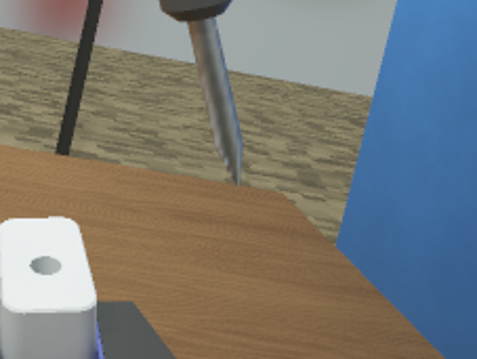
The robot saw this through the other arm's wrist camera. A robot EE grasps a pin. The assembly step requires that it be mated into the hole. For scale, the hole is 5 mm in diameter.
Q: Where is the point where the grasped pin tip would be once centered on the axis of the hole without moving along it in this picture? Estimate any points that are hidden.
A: (46, 178)
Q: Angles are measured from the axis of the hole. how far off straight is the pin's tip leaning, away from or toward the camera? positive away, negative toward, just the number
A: -5°
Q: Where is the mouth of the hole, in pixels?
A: (45, 265)
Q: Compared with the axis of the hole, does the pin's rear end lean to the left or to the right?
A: Left
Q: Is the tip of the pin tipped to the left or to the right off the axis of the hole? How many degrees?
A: Right, 14°
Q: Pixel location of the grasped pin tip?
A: (237, 185)
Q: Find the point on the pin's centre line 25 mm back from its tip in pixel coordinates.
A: (201, 23)
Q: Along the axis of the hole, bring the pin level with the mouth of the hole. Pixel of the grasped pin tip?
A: (234, 273)
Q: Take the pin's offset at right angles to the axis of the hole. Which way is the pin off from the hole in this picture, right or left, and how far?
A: Right, 29 mm
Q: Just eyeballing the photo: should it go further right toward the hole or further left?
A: It should go further left.
